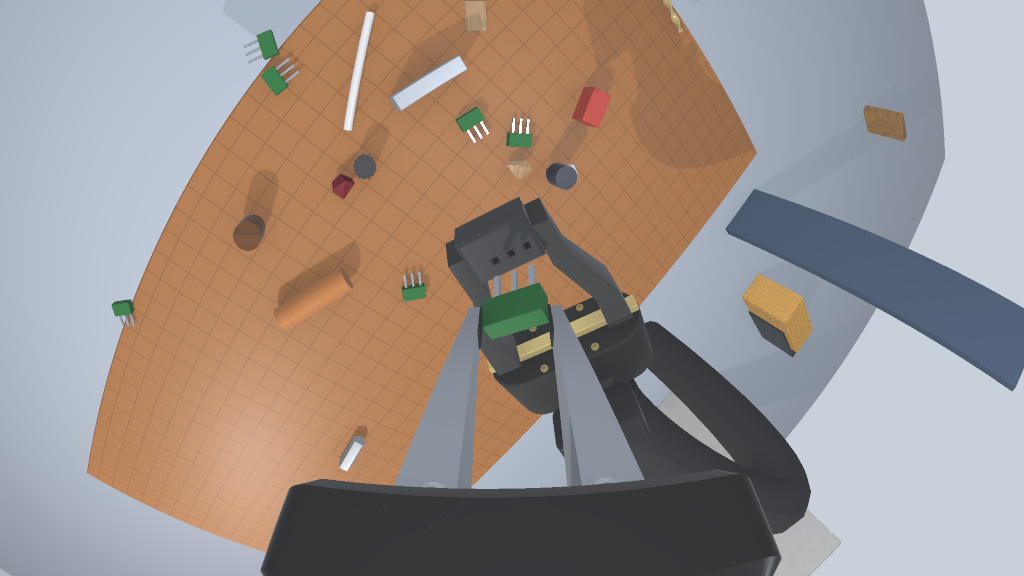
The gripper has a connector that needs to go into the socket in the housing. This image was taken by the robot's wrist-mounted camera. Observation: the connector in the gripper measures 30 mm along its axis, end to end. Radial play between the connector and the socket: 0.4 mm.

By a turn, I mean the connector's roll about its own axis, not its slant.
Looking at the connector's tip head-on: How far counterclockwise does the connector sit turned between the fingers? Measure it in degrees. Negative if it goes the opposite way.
-23

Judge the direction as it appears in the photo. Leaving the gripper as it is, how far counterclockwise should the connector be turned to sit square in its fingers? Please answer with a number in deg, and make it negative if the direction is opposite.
-23

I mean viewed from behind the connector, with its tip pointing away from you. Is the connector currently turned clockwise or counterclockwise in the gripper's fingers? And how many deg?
23° counterclockwise

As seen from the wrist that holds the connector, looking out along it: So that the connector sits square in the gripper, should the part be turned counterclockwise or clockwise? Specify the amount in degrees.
23° clockwise
